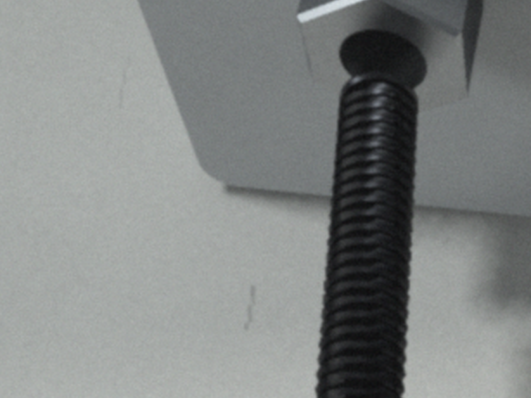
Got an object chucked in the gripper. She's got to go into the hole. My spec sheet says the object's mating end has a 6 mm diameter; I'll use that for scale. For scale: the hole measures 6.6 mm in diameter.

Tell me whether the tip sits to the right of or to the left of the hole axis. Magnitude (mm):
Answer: right, 0.3 mm

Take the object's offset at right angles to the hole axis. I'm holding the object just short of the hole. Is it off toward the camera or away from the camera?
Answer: It's off away from the camera.

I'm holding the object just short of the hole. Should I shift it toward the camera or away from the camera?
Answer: I should shift it toward the camera.

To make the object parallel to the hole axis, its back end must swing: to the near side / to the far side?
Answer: far side

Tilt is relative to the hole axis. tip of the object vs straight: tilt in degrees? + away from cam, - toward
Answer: +4°
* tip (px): (379, 97)
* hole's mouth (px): (383, 61)
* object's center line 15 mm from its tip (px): (368, 265)
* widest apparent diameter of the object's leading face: 79 px
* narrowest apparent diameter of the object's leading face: 54 px
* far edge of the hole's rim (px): (377, 90)
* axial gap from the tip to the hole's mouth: 2.2 mm
